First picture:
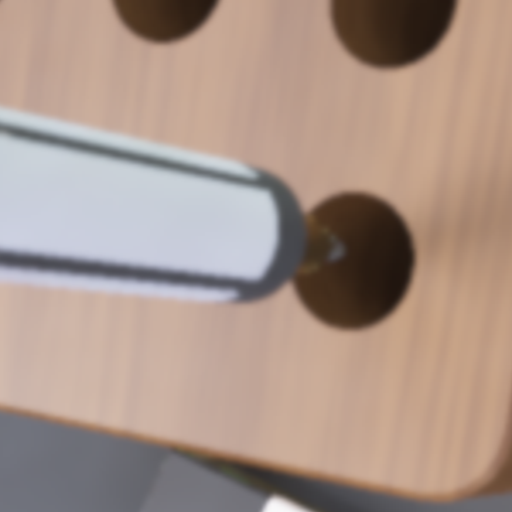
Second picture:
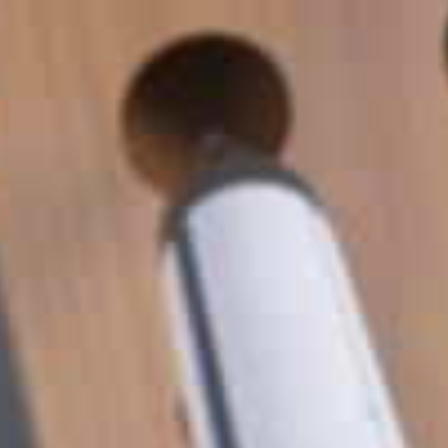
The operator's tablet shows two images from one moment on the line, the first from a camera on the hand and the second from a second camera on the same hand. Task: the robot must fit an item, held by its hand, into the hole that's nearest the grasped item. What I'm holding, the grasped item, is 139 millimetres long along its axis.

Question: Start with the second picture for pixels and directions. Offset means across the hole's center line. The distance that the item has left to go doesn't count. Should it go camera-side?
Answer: Yes.

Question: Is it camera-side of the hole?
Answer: No.

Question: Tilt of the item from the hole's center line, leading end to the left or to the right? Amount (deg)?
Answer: 0°

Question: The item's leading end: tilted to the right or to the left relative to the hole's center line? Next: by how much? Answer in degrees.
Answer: 0°

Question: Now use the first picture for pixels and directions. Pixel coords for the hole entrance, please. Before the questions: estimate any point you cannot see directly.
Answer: (351, 261)

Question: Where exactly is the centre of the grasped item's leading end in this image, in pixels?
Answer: (338, 250)

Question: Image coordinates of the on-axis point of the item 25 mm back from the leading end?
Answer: (208, 229)

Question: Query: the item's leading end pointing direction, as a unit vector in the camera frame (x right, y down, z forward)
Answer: [0.42, -0.02, 0.91]

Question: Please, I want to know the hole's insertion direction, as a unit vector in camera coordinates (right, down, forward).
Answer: [0.42, -0.02, 0.91]

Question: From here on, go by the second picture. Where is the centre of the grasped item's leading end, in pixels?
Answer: (215, 140)

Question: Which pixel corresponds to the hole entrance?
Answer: (205, 119)

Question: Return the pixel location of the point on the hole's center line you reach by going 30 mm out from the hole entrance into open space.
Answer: (246, 278)

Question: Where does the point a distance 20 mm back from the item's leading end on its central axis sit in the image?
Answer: (242, 244)

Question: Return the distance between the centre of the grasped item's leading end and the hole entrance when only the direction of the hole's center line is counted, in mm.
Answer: 2 mm

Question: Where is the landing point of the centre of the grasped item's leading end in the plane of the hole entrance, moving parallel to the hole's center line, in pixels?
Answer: (212, 128)

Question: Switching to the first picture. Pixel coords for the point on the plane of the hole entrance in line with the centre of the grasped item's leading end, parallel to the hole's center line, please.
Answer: (349, 252)

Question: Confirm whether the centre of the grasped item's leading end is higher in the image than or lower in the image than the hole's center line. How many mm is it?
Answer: higher, 1 mm

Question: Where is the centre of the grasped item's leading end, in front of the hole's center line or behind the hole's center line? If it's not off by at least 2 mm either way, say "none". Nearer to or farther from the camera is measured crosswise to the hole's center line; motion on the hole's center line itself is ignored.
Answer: none
